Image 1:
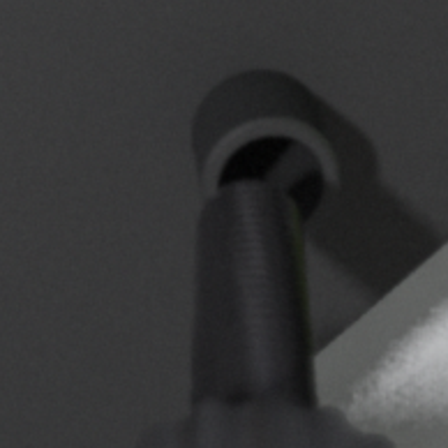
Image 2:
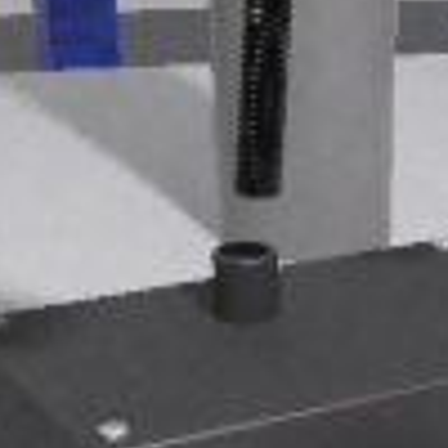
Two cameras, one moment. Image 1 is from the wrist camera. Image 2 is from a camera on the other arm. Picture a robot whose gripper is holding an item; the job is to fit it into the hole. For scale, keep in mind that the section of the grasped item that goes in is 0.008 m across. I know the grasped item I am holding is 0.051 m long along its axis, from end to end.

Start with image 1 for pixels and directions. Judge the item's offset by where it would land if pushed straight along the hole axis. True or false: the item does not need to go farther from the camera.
False

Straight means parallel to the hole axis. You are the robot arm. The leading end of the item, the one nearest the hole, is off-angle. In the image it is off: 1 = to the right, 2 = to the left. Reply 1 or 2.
1

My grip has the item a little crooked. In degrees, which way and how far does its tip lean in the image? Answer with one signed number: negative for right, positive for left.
-4°

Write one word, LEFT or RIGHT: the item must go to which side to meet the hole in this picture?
RIGHT

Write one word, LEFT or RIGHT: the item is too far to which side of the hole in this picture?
LEFT

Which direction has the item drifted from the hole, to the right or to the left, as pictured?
It has drifted to the left.

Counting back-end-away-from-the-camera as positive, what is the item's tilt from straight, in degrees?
-3 degrees
